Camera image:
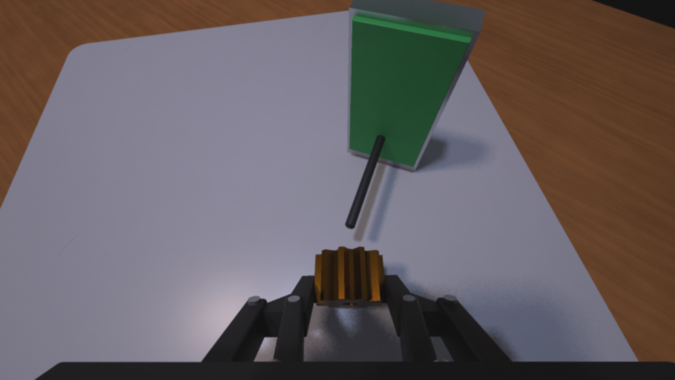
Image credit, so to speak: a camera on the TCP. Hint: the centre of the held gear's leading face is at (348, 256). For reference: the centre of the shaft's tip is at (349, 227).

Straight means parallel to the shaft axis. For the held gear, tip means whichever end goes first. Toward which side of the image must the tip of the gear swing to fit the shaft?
Right
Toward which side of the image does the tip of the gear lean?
Left
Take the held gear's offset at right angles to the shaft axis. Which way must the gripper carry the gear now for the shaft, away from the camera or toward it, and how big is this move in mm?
Away from the camera, 4.5 mm.
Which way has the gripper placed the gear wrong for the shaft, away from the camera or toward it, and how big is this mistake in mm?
Toward the camera, 4.5 mm.
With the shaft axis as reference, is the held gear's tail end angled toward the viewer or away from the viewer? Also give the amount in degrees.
Toward, 6 degrees
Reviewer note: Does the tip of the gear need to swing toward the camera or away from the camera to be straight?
The tip needs to swing 6° toward the camera.
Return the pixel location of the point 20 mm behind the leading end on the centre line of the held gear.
(349, 299)
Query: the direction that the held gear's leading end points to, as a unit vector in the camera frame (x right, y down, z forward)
[0.00, -0.86, 0.51]
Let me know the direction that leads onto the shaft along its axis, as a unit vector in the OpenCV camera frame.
[0.34, -0.85, 0.41]
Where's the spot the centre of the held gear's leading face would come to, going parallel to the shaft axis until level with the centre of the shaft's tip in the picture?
(358, 228)
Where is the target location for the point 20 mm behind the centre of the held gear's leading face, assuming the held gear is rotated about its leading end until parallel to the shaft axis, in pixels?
(334, 297)
